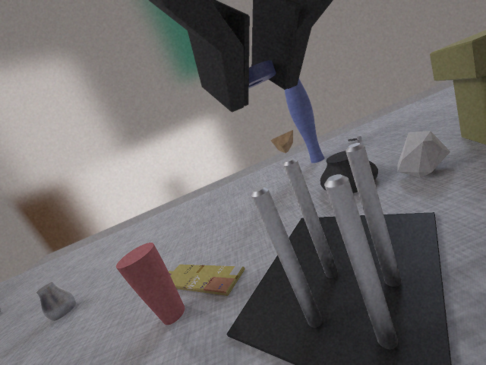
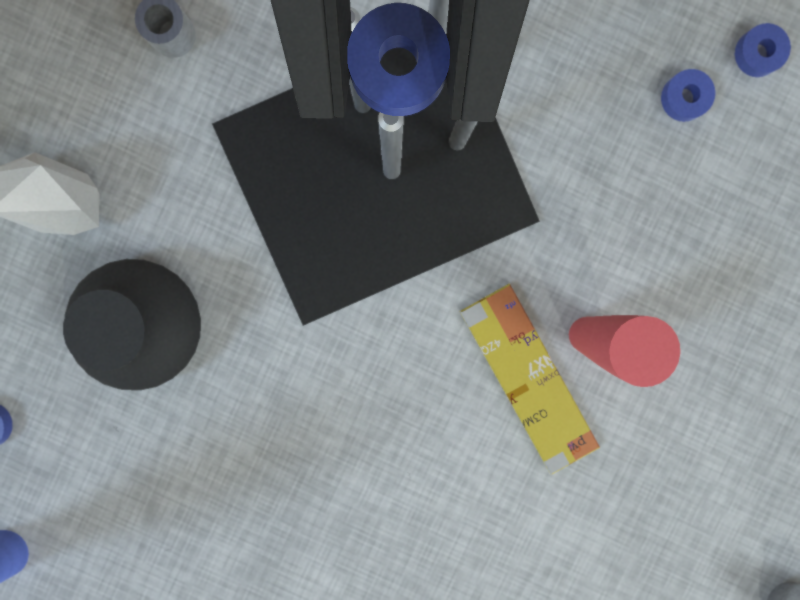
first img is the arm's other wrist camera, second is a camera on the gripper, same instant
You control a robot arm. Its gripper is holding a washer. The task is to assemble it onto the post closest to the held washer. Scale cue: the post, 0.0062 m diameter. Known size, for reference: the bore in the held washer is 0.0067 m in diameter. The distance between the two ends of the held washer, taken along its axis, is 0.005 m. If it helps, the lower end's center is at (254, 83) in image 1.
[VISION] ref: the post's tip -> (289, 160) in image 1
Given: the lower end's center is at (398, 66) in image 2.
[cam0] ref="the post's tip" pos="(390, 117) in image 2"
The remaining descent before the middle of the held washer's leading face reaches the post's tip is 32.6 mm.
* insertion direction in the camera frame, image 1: [0.39, 0.88, 0.27]
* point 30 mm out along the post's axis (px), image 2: (389, 64)
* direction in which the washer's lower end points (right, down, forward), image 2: [-0.01, -0.04, 1.00]
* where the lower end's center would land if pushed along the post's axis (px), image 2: (397, 123)
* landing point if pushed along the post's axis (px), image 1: (284, 161)
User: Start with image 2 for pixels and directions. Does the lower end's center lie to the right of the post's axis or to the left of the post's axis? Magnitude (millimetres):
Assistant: right, 1.5 mm
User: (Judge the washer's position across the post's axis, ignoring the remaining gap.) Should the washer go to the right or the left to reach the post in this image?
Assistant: The left
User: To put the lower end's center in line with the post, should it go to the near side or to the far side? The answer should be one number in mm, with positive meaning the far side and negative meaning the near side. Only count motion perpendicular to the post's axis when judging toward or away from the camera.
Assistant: 1.5
